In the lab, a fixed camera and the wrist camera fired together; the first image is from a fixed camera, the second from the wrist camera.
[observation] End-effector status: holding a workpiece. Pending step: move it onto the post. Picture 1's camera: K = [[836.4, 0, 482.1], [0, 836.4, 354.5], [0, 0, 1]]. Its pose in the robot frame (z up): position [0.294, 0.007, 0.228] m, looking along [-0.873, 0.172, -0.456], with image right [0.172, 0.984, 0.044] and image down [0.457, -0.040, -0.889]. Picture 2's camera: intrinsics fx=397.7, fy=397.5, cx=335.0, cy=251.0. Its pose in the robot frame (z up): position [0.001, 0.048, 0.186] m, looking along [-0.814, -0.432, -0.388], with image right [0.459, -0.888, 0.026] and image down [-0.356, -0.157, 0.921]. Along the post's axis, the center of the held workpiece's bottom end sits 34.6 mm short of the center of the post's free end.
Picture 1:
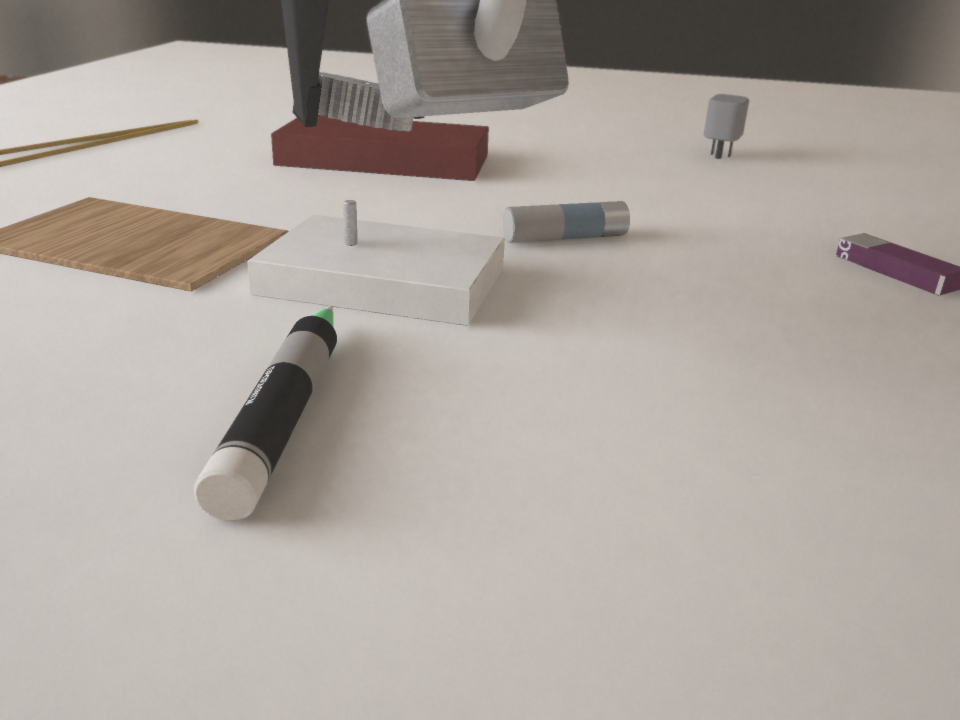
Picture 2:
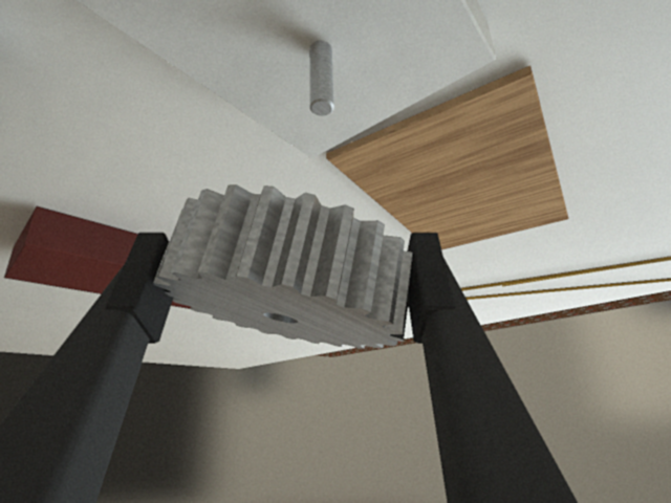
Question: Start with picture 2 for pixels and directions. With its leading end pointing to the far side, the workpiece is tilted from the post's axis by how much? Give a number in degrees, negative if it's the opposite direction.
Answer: -1.2
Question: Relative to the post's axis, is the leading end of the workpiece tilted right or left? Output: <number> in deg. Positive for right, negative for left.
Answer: 12.4
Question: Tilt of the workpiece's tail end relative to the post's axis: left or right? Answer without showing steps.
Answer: Left
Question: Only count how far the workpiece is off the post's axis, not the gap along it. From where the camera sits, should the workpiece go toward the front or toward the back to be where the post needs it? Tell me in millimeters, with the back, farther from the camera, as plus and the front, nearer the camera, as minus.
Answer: -2.6 mm
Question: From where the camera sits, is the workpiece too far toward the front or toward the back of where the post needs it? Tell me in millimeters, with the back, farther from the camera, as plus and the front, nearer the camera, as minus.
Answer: +2.6 mm
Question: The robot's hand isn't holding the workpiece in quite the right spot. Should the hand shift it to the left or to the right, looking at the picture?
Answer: It should shift it to the right.
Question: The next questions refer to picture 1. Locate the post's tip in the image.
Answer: (349, 201)
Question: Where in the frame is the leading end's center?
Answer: (356, 118)
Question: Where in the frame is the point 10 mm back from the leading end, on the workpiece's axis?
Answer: (359, 94)
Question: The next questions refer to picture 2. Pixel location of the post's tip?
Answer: (321, 108)
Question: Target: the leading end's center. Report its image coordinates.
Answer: (298, 248)
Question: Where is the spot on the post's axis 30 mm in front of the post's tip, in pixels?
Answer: (323, 222)
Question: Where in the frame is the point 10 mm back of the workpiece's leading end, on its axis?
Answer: (286, 294)
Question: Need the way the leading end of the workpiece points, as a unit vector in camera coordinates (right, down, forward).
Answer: [0.19, -0.91, 0.37]
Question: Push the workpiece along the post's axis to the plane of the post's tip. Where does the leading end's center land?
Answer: (299, 116)
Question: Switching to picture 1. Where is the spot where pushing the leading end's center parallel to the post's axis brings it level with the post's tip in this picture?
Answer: (358, 198)
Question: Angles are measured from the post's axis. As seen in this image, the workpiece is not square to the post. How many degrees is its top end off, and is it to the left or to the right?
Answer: 10.6 degrees, to the right
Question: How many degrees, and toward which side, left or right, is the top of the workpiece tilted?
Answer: 10.6 degrees, right
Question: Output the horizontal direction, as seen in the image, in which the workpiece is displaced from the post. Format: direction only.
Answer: right
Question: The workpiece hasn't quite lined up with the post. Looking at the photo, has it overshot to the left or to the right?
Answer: It has overshot to the right.
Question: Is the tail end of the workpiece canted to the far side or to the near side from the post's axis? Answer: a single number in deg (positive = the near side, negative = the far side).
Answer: -6.5
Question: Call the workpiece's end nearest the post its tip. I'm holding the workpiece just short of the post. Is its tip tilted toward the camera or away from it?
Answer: Toward the camera.
